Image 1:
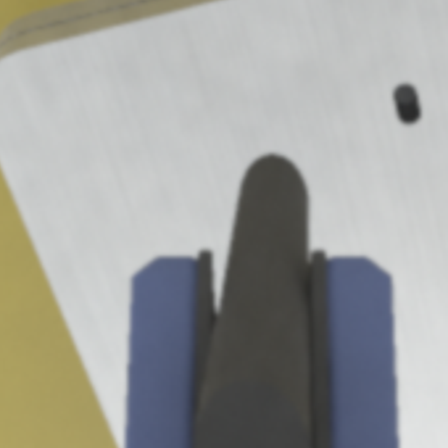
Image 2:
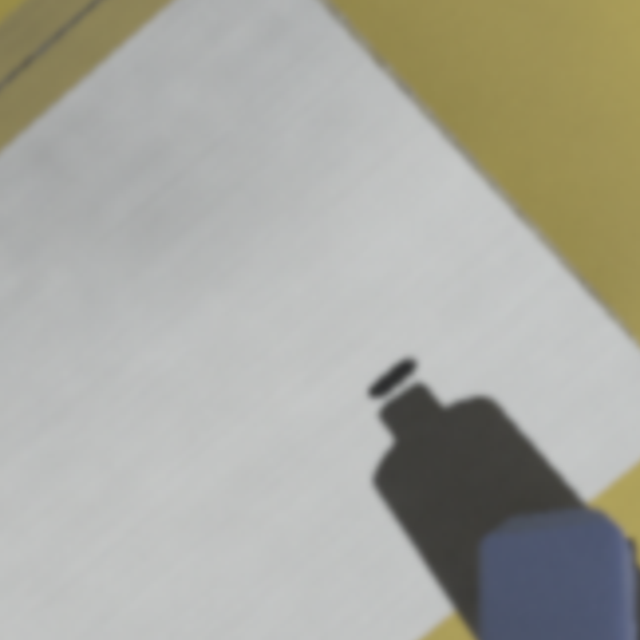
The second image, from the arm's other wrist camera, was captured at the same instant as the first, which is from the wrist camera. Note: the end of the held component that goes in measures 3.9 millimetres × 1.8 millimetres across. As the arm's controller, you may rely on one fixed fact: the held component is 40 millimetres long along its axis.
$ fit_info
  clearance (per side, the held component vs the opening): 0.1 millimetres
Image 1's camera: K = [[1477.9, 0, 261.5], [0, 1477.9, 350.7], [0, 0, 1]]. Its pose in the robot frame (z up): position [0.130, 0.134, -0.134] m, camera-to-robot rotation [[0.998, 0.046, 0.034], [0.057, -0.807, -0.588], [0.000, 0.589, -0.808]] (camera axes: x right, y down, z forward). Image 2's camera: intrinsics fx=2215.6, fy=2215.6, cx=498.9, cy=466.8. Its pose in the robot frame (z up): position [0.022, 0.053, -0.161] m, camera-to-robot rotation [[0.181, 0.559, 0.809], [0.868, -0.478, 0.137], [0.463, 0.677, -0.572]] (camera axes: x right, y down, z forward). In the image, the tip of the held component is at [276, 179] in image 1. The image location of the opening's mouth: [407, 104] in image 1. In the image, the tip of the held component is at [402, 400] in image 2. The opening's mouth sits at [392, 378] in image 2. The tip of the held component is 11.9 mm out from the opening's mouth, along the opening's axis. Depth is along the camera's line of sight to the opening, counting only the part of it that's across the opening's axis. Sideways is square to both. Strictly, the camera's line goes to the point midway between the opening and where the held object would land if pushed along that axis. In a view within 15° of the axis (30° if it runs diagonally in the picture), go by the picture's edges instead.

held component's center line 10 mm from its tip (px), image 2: [477, 498]
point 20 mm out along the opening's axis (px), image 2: [521, 572]
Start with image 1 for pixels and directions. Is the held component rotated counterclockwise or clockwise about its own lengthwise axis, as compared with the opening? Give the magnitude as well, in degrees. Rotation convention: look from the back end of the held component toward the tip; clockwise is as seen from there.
clockwise, 12 deg
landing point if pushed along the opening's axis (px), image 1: [275, 117]
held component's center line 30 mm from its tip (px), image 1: [259, 368]
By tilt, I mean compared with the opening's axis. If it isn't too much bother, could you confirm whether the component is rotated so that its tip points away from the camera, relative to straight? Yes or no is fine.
Yes
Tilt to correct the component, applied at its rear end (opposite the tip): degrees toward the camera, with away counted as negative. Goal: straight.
-3°
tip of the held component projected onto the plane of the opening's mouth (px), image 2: [325, 285]
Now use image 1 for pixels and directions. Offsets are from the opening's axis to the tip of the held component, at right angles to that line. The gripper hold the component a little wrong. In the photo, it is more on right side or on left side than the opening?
Left side
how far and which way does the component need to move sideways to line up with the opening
13 mm right
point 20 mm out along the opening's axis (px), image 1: [426, 212]
